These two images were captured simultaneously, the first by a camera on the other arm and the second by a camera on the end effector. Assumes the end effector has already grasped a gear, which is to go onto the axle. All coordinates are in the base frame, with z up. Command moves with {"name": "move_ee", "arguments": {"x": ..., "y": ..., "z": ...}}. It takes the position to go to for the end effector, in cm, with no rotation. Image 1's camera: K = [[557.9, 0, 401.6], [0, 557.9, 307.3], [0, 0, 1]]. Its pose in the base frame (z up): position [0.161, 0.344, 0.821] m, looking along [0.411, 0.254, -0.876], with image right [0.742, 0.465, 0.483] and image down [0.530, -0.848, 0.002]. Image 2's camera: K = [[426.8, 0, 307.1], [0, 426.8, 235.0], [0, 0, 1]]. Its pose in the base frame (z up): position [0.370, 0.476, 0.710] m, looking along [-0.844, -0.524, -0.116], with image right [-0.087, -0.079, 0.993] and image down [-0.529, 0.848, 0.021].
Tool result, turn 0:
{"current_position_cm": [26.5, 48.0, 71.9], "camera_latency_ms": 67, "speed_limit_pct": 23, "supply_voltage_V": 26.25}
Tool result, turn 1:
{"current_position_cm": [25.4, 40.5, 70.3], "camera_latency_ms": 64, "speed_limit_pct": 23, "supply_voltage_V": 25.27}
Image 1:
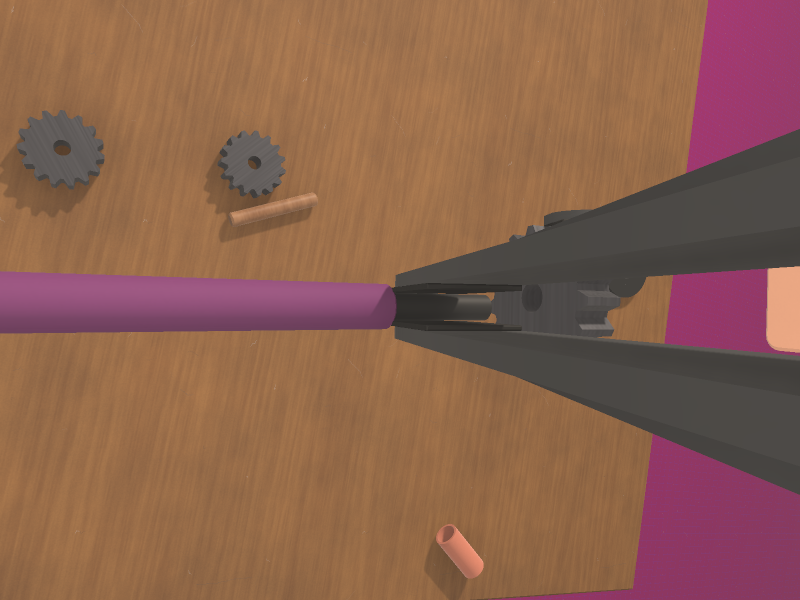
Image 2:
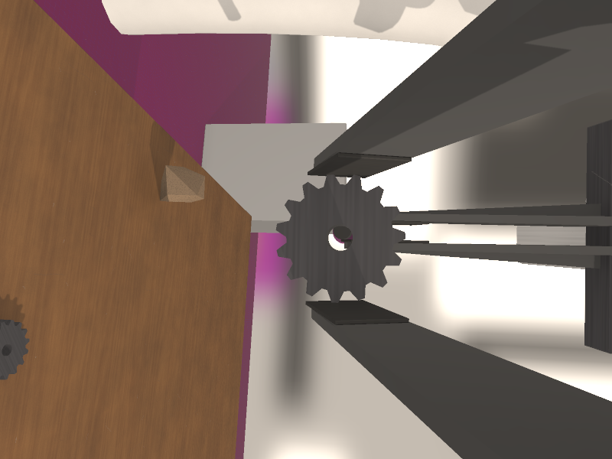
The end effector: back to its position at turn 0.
{"name": "move_ee", "arguments": {"x": 26.5, "y": 48.0, "z": 71.9}}
